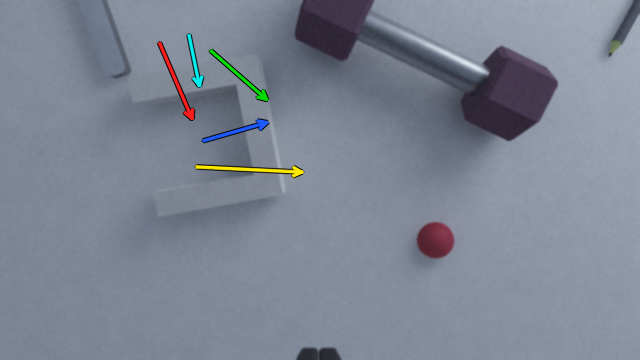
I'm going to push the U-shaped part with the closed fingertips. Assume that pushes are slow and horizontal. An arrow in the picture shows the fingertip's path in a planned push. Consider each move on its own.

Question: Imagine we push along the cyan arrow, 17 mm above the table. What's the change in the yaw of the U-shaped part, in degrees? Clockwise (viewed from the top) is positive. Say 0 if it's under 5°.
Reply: 0

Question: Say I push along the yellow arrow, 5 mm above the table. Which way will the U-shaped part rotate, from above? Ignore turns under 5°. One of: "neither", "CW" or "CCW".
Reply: CCW

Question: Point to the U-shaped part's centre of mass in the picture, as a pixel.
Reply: [223, 134]

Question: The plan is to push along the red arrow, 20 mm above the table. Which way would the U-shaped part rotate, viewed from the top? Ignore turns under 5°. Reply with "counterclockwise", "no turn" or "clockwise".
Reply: counterclockwise
